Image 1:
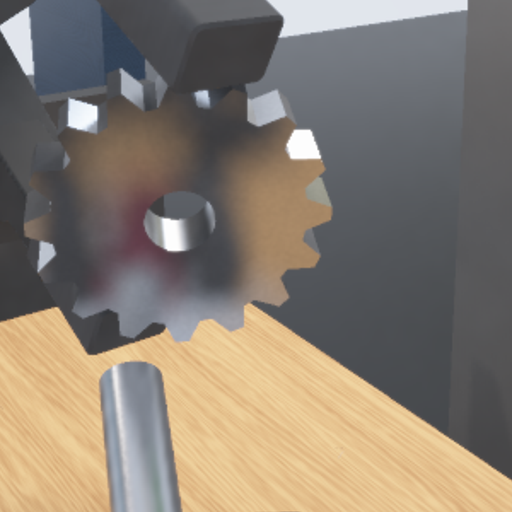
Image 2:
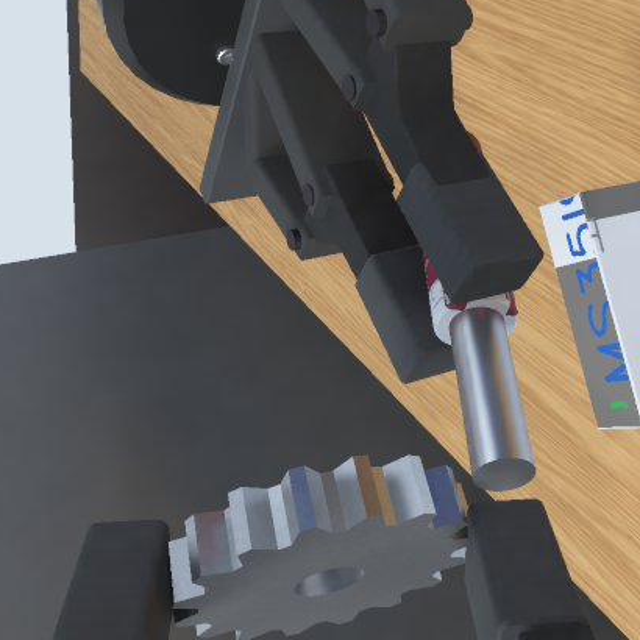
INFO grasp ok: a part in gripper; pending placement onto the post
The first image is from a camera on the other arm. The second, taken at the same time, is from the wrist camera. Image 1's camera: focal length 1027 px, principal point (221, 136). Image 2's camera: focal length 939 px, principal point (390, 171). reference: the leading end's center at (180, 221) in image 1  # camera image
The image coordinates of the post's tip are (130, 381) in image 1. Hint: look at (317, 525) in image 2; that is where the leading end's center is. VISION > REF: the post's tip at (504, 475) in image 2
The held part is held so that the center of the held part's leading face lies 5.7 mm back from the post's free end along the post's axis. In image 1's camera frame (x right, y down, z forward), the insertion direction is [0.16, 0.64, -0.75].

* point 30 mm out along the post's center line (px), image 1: (113, 234)
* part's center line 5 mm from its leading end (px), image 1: (177, 201)
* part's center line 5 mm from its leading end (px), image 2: (325, 561)
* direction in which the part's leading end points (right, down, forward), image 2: [-0.25, -0.74, 0.63]
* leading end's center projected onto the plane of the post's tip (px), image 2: (317, 488)
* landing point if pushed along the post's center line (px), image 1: (185, 252)
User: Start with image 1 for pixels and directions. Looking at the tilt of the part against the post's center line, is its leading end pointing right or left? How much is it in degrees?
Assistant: left, 3°
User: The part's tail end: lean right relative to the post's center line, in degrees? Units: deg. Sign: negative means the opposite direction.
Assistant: 3
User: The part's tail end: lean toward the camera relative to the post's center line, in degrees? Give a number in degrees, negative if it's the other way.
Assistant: -12
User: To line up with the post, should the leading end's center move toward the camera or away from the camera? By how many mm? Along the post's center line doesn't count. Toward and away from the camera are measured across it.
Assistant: away, 25.3 mm
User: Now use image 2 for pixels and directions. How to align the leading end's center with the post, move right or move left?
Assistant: right
